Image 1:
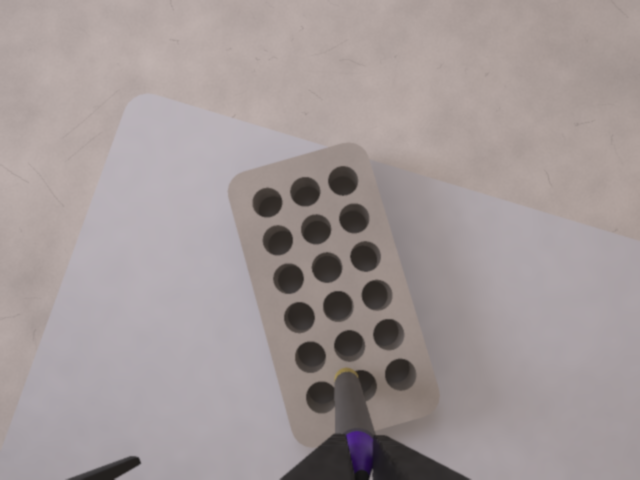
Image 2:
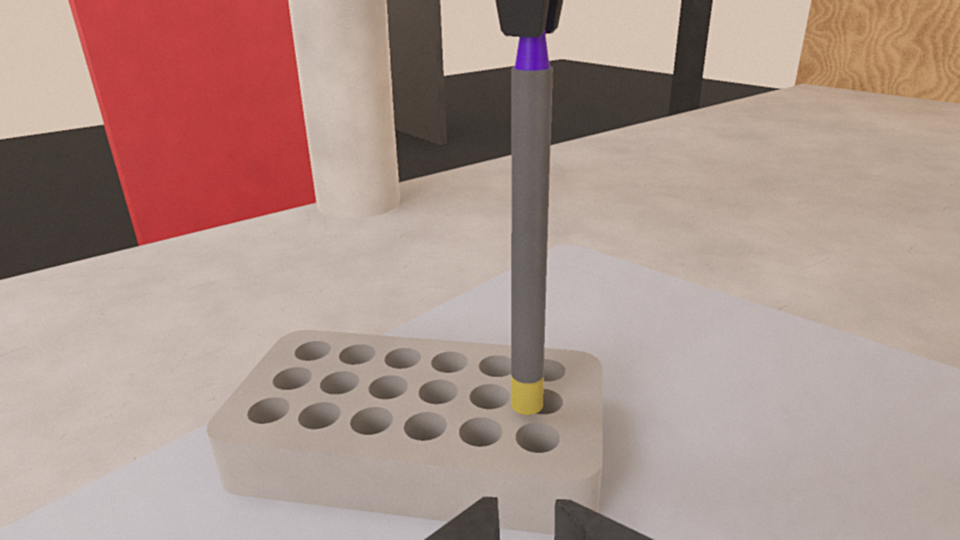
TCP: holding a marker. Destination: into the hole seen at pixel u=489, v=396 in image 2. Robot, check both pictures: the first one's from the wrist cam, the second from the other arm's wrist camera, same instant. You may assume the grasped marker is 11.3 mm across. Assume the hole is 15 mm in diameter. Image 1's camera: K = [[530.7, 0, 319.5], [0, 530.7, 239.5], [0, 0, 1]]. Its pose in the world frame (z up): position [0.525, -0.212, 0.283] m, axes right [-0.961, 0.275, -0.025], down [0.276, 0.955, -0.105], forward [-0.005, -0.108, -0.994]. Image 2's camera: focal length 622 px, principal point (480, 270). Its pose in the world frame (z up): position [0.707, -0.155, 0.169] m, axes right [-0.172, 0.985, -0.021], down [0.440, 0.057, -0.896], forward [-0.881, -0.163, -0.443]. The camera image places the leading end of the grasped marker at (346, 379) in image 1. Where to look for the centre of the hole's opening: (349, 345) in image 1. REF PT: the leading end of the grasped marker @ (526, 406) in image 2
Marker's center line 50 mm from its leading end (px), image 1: (349, 400)
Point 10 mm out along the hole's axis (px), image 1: (350, 347)
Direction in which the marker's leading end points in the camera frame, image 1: [0.03, 0.10, 0.99]
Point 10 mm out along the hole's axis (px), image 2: (489, 374)
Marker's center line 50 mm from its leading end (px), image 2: (528, 282)
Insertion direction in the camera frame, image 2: [0.02, 0.90, 0.44]
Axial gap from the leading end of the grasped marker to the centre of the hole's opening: 2 mm
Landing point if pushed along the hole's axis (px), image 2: (526, 410)
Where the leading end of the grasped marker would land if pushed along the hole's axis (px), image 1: (346, 378)

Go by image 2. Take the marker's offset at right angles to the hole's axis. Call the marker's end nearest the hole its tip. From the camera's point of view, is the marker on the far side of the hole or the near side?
The near side

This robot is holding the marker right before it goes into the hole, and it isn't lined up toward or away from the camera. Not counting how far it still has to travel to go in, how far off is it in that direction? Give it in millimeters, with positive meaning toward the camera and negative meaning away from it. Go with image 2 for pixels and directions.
+8 mm

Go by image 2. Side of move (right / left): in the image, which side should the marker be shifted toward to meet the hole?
Left

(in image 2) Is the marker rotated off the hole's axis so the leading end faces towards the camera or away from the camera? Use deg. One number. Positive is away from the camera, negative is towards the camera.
0.0
